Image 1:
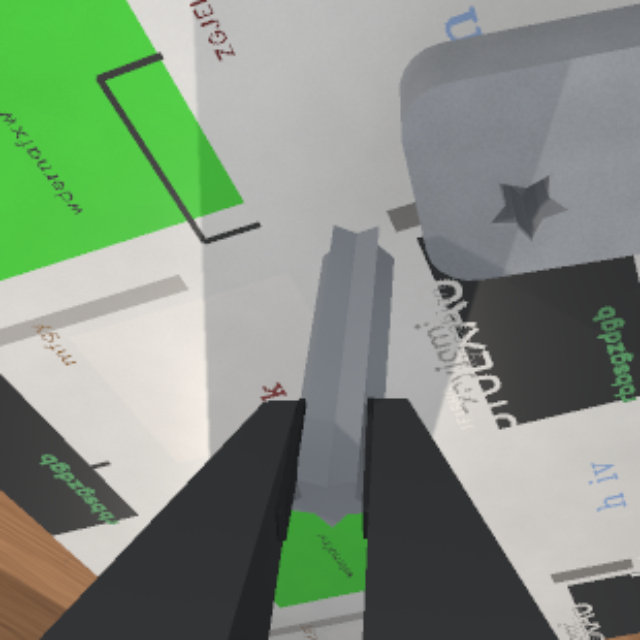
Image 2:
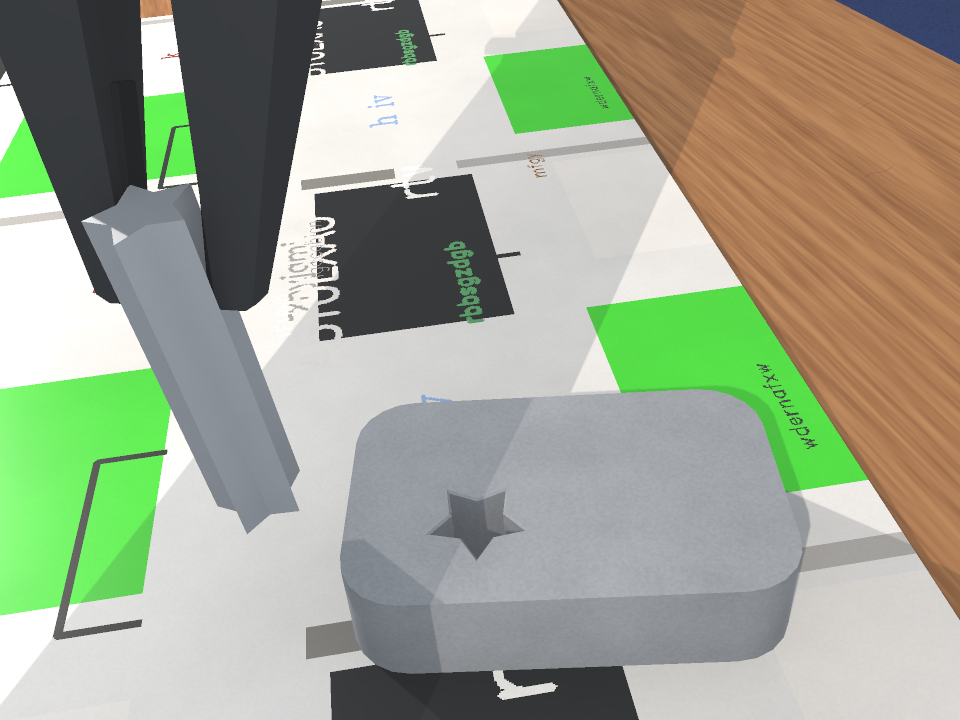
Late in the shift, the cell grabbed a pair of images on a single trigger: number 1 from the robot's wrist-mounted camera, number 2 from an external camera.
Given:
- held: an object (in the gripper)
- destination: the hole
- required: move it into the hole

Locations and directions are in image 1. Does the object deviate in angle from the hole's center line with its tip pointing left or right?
Right

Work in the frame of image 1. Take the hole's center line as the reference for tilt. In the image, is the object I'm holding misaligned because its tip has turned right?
Yes

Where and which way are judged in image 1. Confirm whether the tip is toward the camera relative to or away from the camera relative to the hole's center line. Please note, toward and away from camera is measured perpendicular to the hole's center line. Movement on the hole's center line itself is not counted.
Away

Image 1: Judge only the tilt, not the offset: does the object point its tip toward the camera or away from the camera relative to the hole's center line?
Toward

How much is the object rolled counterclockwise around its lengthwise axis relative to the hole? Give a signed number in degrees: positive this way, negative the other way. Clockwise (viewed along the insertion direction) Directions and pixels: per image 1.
-11

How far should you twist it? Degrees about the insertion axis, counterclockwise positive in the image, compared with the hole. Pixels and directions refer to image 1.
+11
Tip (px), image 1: (358, 248)
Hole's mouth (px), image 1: (528, 207)
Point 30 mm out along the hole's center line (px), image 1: (548, 288)
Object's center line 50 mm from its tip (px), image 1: (338, 420)
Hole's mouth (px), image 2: (477, 519)
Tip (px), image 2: (263, 497)
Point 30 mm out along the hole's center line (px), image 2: (466, 405)
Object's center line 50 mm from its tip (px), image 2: (178, 300)
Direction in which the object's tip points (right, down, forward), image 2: [0.14, 0.75, 0.65]
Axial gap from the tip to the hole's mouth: 7.1 mm
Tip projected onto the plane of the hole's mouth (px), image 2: (270, 522)
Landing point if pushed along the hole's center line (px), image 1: (358, 231)
